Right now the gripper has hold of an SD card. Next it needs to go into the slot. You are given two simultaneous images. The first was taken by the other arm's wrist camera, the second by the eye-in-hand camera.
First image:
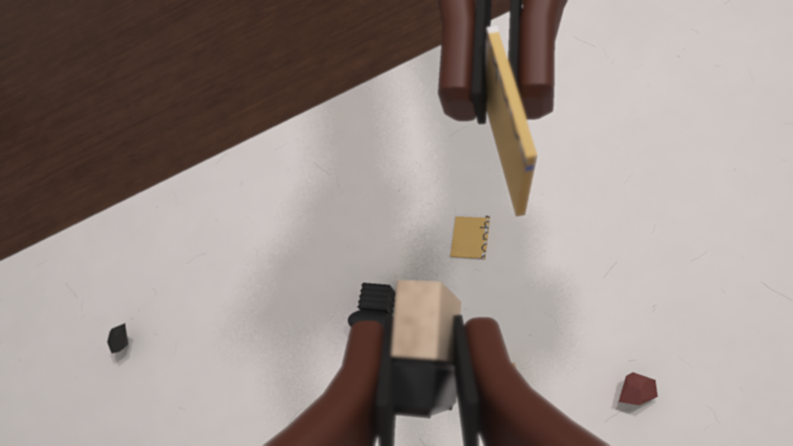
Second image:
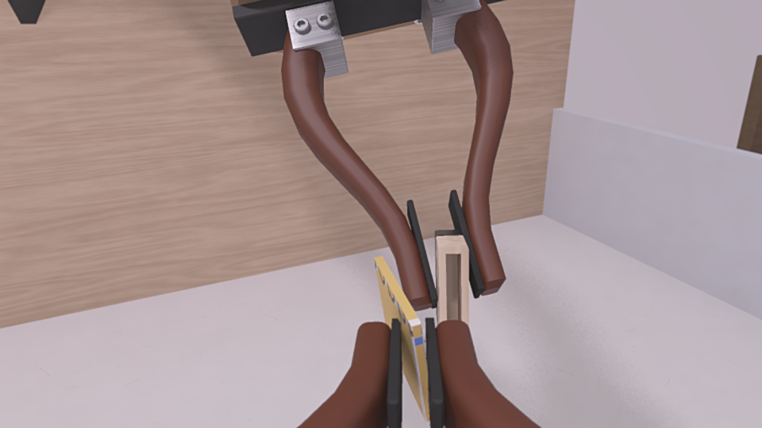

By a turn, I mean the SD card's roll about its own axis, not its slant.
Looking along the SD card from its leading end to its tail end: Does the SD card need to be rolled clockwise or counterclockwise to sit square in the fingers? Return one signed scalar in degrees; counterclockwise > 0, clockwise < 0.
6

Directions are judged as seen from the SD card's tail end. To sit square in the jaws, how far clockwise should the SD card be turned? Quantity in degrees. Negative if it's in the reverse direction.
6

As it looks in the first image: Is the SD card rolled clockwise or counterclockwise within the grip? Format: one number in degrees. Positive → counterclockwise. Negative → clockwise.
-6
